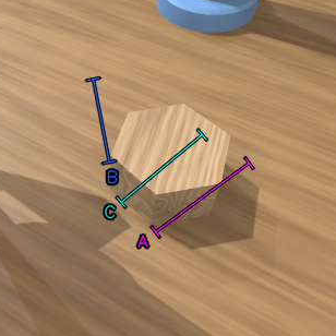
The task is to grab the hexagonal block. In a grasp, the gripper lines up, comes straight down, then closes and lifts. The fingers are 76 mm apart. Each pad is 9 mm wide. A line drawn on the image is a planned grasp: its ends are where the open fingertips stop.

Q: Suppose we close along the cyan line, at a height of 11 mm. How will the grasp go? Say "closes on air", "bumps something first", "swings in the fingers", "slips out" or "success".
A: success
